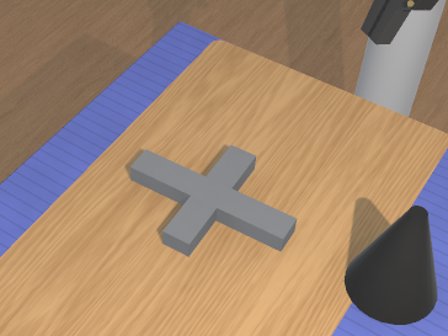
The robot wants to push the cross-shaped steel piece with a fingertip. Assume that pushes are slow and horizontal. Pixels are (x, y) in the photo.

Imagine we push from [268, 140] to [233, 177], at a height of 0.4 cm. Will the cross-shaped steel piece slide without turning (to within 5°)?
Yes
